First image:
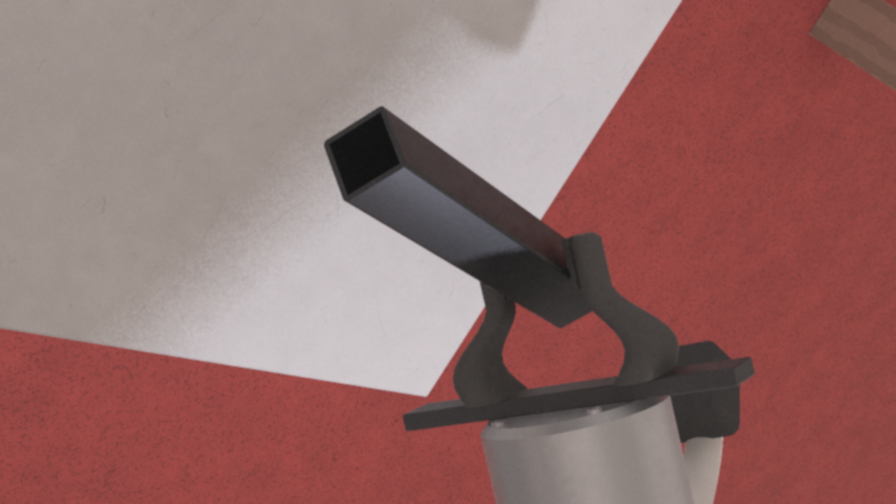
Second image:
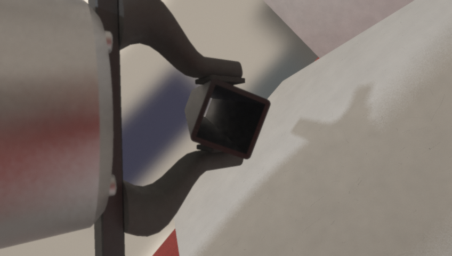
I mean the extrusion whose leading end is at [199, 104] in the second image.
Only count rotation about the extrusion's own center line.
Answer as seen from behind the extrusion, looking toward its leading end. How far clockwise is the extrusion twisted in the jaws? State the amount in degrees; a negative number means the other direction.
+21.3
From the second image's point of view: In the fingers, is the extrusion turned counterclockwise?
No
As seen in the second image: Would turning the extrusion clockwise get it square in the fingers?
No
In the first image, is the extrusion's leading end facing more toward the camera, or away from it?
Toward
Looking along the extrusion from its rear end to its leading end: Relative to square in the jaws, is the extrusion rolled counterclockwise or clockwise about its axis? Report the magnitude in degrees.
Clockwise, 21.3 degrees
